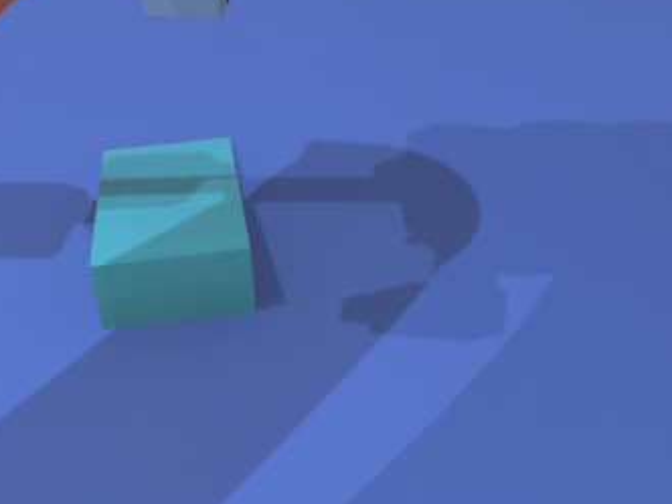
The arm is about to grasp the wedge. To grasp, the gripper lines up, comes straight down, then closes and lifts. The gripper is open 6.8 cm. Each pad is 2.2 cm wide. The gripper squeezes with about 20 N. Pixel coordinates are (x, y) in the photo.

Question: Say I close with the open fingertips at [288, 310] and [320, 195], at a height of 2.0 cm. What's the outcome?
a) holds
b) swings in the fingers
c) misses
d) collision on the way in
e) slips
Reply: c
